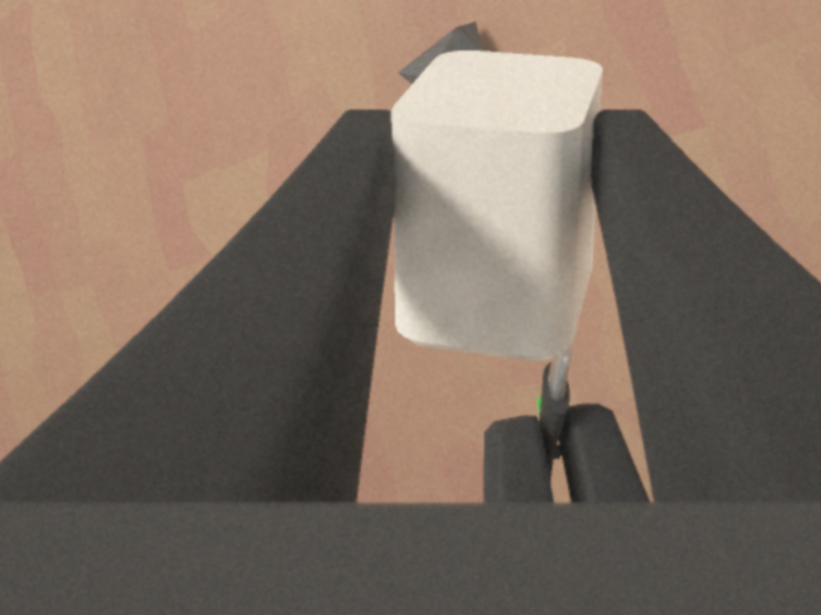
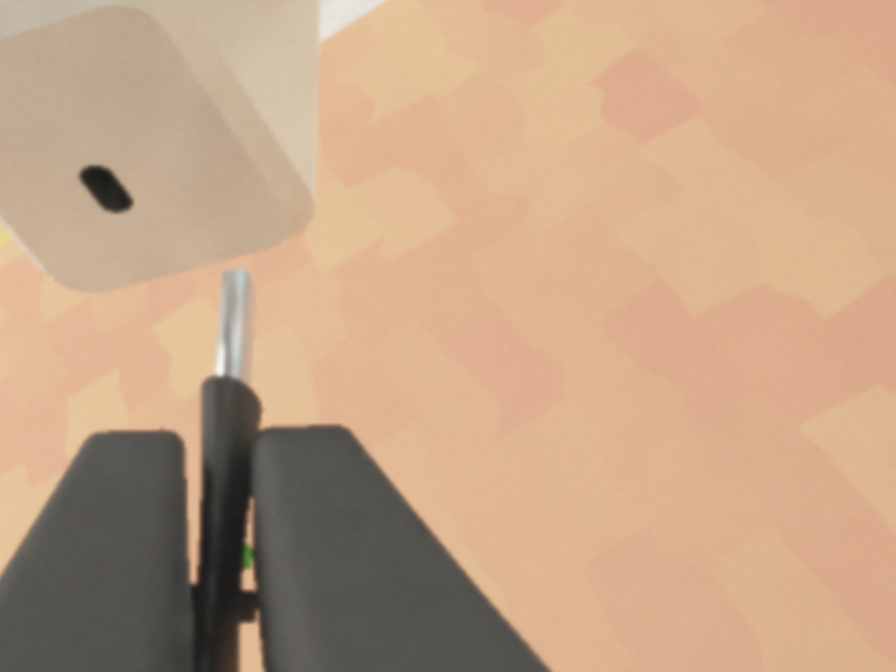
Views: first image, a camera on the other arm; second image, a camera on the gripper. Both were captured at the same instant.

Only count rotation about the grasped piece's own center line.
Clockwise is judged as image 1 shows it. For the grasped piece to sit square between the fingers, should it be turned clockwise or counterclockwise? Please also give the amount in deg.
Counterclockwise, 10.3°
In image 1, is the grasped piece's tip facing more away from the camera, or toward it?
Toward
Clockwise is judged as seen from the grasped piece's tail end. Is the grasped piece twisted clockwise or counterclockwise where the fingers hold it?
Counterclockwise
